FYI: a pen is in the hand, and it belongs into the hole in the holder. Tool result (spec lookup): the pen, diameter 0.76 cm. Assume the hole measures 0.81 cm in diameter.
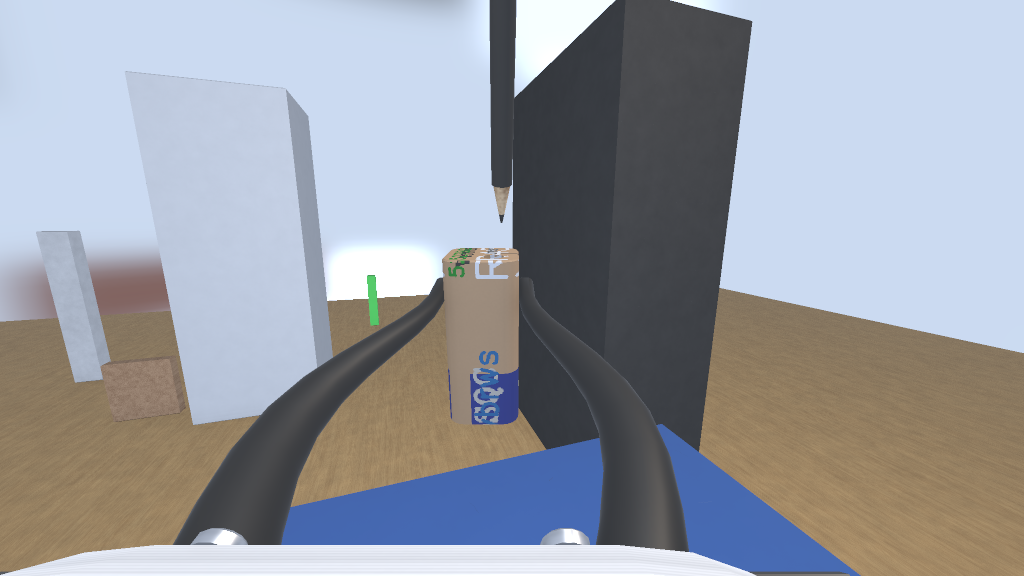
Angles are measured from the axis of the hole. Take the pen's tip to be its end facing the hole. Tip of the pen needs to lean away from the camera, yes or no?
No
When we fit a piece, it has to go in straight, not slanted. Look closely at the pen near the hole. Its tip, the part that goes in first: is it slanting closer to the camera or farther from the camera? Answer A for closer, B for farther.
B
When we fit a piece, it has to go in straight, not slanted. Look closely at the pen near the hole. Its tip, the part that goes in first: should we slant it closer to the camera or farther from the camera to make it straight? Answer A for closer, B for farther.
A
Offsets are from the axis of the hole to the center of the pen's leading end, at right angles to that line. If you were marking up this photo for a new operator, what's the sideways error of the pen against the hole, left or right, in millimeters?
Right, 3 mm
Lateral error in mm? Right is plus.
3 mm
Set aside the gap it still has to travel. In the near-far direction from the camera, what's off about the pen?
It's too far from the camera.
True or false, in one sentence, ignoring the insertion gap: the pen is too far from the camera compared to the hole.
True, it is too far from the camera.
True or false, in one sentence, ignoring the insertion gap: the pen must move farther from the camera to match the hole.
False, it must not move farther from the camera.
